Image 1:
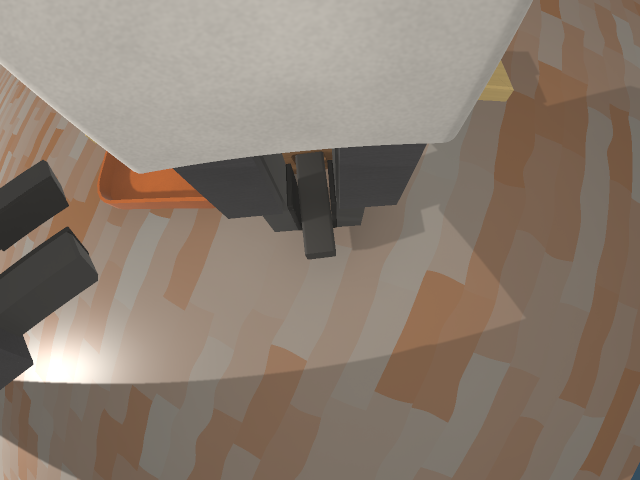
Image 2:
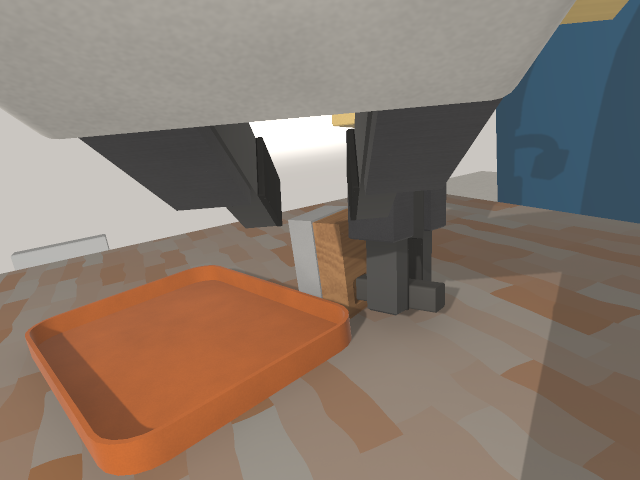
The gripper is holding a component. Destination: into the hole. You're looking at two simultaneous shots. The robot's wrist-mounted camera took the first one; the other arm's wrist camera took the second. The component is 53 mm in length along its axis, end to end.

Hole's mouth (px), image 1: [309, 159]
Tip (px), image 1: [310, 159]
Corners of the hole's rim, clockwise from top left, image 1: [290, 155], [321, 150], [327, 164], [298, 168]
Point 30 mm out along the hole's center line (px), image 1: [313, 211]
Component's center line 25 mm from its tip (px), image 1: [315, 202]
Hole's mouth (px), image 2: [361, 288]
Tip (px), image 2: [362, 286]
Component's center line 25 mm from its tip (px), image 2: [396, 291]
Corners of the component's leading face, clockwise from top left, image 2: [355, 277], [367, 272], [368, 294], [356, 300]
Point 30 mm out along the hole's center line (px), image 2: [402, 295]
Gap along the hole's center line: 0.5 mm
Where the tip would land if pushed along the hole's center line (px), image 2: [361, 286]
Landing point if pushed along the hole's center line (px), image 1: [310, 158]
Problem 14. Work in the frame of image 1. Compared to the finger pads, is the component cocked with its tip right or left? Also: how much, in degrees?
2.6° left
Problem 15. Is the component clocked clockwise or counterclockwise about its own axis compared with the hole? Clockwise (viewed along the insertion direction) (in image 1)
Clockwise
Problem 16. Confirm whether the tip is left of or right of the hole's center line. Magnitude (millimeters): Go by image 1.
0.1 mm right
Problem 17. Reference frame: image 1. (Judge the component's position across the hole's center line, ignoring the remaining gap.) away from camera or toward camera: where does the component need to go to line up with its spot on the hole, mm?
away from camera, 1.4 mm
